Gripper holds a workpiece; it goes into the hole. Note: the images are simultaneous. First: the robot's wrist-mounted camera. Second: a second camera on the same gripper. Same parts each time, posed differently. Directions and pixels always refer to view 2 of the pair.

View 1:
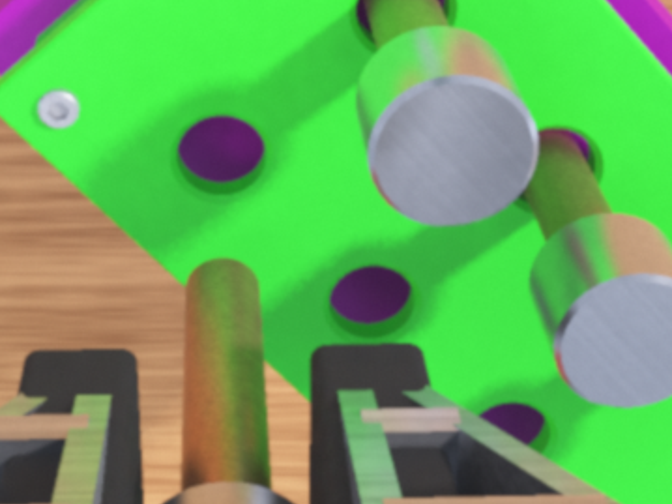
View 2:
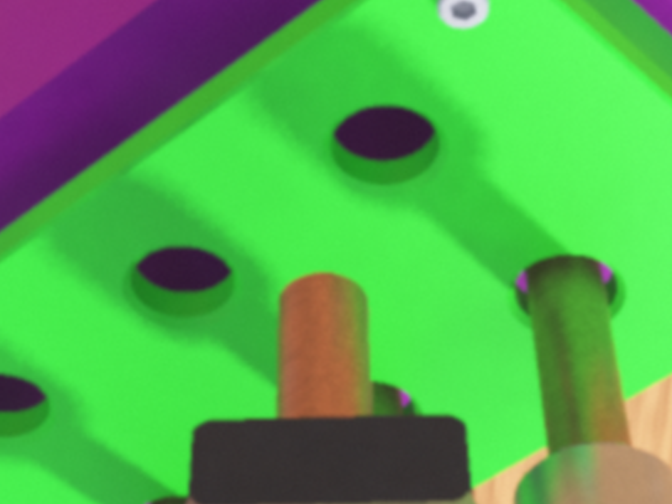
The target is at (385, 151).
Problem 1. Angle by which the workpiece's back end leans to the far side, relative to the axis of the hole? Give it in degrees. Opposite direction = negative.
0
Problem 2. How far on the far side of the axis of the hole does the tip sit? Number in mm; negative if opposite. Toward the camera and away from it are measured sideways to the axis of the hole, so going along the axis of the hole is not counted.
0
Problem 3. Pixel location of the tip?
(323, 294)

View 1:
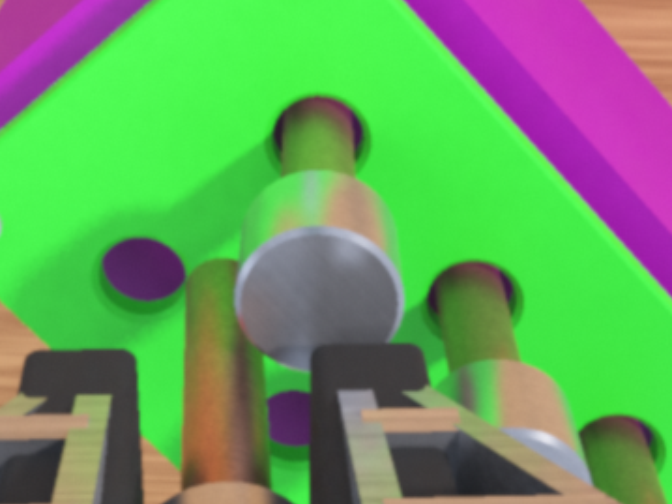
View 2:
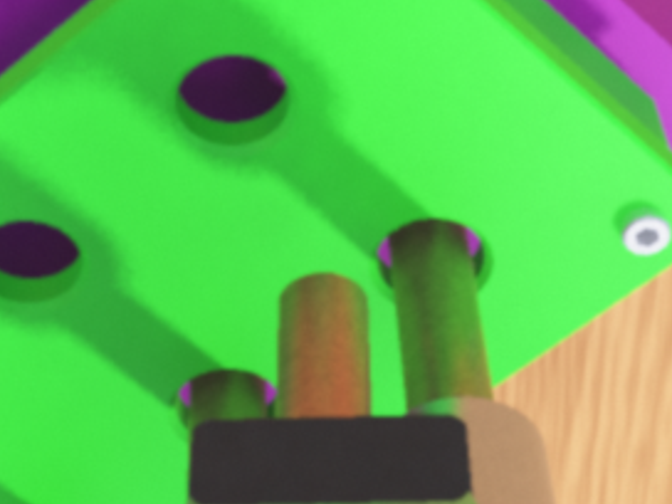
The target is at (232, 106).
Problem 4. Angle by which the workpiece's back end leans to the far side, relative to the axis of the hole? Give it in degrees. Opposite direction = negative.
4
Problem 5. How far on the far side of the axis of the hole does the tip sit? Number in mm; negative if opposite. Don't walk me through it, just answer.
9
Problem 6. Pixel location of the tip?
(323, 294)

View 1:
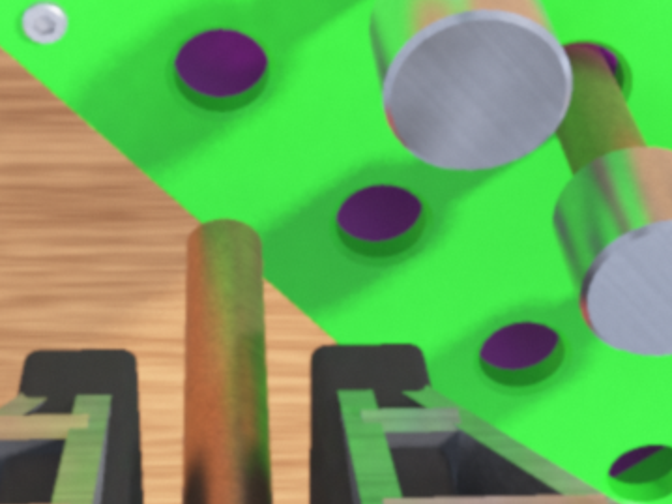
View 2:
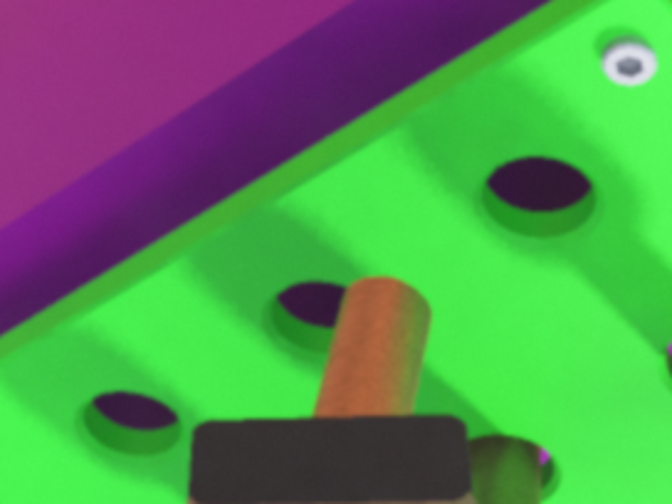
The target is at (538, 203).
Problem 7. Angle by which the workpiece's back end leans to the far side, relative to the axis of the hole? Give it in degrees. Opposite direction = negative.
0
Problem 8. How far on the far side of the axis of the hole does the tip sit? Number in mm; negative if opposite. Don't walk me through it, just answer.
0
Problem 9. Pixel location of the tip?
(390, 299)
